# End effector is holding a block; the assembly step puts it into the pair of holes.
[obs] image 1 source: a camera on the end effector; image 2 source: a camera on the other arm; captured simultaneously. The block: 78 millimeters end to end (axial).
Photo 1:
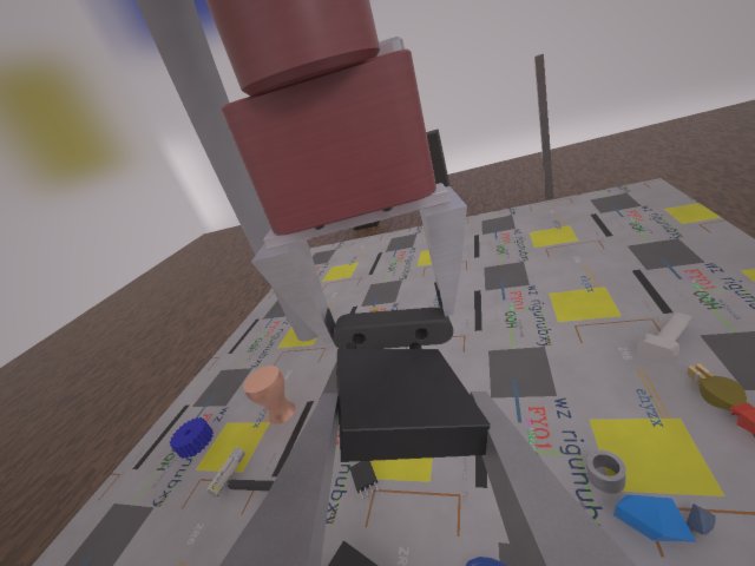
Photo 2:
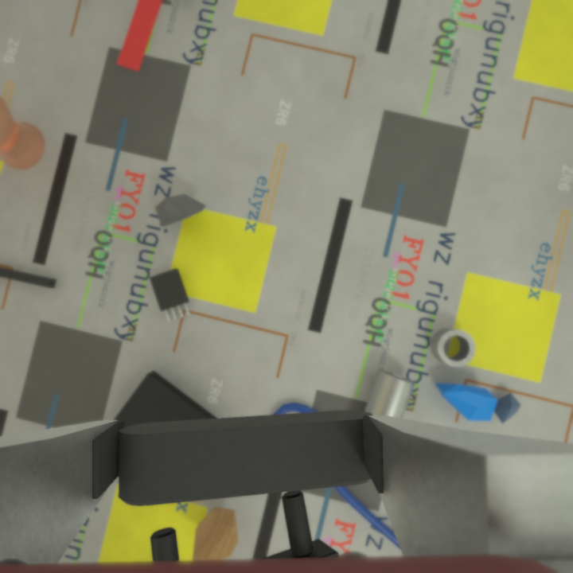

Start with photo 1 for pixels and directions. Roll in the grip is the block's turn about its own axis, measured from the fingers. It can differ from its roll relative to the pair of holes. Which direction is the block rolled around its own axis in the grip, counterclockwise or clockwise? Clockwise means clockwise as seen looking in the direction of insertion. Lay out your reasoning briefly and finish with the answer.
Across its tip, its midline runs from [345, 347] to [419, 347]
Square in the fingers, that would run from [345, 349] to [420, 344]
So it's rolled about 4° clockwise
Answer: clockwise
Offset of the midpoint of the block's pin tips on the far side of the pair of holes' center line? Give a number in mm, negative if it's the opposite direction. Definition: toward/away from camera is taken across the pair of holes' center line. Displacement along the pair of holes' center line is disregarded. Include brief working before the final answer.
Photo 1: tip at [383, 347], pair of holes at [390, 336]
Photo 2: tip at [231, 511], pair of holes at [246, 486]
Let g be the gap along the axis, d the offset away from photo 1's camera, and s the offset to the right in photo 1
s ≈ -4.2 mm
In photo 1 it looks 5.2 mm out along the axis: 0.51 g + 0.86 d + 0.02 s = 5.2
In photo 2 it looks 5.7 mm out along the axis: 0.95 g - 0.3 d - 0.03 s = 5.7
Solving: g = 6.6 mm, d = 2.2 mm
Answer: 2.2
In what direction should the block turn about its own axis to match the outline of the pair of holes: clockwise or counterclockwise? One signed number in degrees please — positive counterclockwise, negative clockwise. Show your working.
Across its tip, its midline runs from [345, 347] to [419, 347]
Matched to the pair of holes, that would run from [345, 352] to [420, 341]
So it's rolled about 9° clockwise
Answer: 9
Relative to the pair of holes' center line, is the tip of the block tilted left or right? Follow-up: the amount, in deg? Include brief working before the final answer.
Tip at [383, 347]
50 mm back along its center line: [401, 397]
If it were straight, that would be at [385, 411]
The difference has a component of 15.9 px right
At about 2.39 px/mm, that's 15.9 / 2.39 = 6.7 mm
Its rear end leans asin(6.7 / 50) = 8° that way, so its tip points left
Answer: left, 8°
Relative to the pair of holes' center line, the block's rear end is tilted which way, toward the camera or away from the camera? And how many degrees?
toward, 7°
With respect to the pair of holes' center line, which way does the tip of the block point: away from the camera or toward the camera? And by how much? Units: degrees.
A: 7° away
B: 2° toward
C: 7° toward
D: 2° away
A
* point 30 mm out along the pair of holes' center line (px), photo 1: [392, 368]
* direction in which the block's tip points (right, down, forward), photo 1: [-0.13, -0.25, 0.96]
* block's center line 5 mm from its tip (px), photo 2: [234, 531]
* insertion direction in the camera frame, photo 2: [-0.03, -0.99, 0.13]
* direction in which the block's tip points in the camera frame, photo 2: [-0.19, -0.96, 0.21]
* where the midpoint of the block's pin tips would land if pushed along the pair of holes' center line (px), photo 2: [230, 485]
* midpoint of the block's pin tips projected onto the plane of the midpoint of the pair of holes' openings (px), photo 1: [382, 340]
